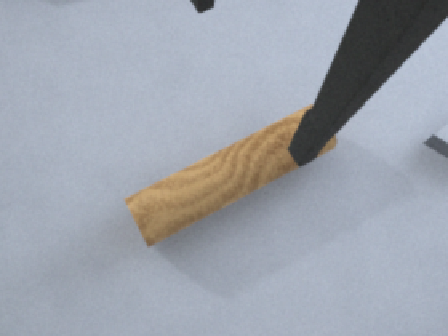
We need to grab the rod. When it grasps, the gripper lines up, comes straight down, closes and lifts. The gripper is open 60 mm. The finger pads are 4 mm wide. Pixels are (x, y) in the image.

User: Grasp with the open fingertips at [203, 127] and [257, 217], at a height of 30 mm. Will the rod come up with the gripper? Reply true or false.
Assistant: false
